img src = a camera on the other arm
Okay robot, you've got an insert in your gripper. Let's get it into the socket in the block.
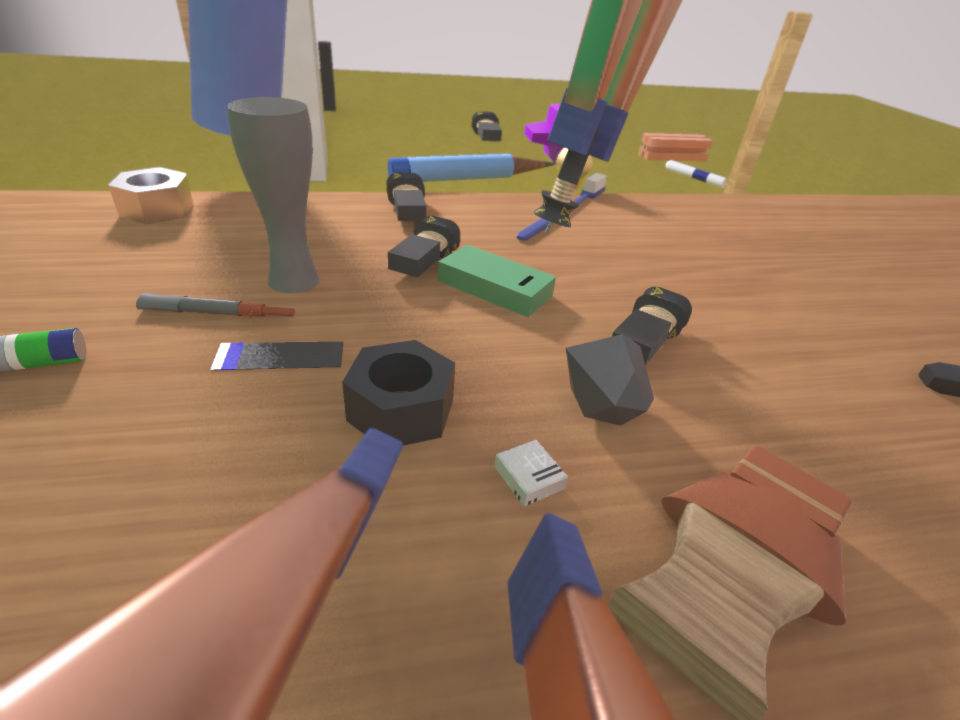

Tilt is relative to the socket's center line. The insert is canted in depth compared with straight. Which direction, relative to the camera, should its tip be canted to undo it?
Away from the camera

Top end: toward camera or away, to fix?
toward

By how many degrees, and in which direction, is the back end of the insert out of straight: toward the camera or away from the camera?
12.7°, away from the camera

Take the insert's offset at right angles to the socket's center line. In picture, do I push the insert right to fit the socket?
No

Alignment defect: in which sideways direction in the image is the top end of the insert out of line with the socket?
Right

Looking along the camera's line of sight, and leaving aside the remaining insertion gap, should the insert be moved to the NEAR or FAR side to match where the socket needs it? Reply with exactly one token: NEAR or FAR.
NEAR

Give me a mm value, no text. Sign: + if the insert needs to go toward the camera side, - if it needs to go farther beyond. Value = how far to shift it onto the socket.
16.5
